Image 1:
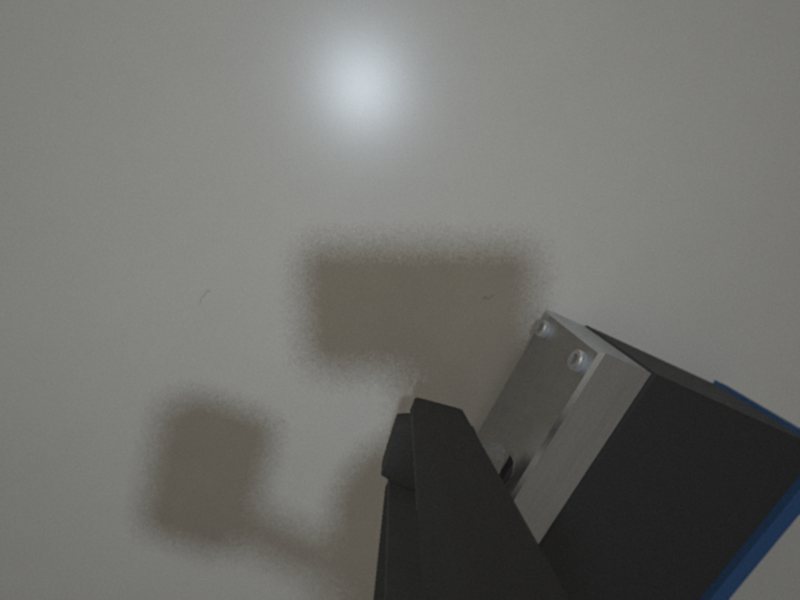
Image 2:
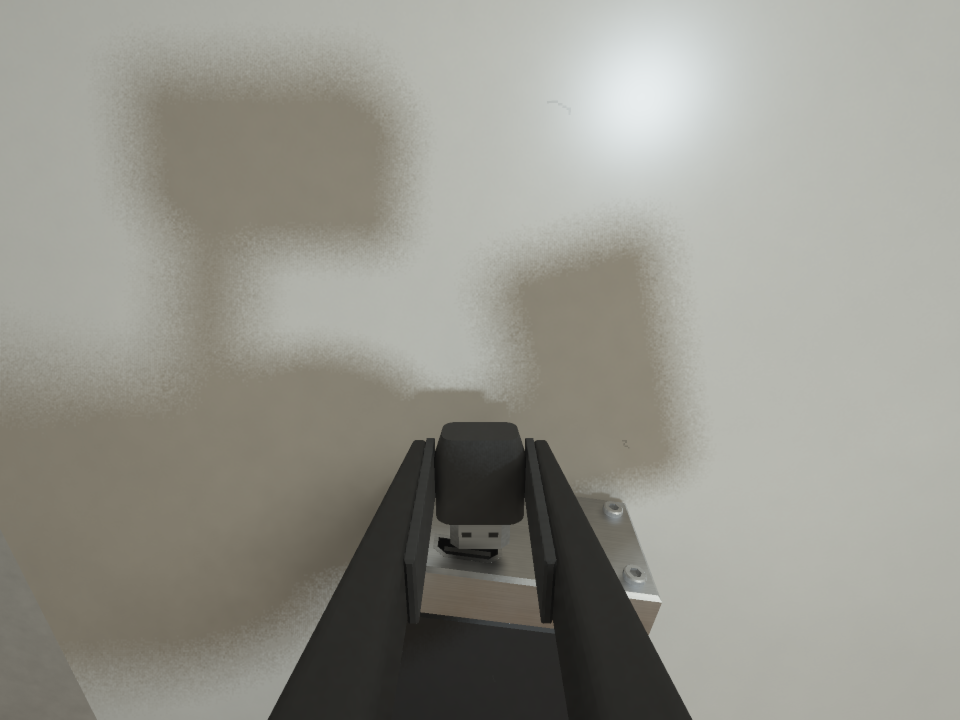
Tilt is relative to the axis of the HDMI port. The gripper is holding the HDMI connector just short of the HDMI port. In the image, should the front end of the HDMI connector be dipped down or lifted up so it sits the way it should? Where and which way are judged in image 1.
down
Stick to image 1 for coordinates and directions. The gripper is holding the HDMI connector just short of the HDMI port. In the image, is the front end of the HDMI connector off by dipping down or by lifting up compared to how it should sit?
up
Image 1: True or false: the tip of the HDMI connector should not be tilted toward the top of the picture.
True
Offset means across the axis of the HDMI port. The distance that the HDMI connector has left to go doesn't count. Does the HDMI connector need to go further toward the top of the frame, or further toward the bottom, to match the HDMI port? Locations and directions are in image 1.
Further toward the bottom
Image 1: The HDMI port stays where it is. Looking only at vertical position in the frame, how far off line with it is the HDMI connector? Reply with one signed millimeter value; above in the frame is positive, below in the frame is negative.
+2.1 mm
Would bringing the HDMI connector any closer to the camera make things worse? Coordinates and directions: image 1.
Yes
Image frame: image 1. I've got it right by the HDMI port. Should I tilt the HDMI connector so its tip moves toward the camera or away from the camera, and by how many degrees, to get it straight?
Tip away from the camera, 5.9°
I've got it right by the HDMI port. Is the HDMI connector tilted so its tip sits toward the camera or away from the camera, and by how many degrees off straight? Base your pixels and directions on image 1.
Tip toward the camera, 5.9°
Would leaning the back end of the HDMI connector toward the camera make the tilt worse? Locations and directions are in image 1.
No
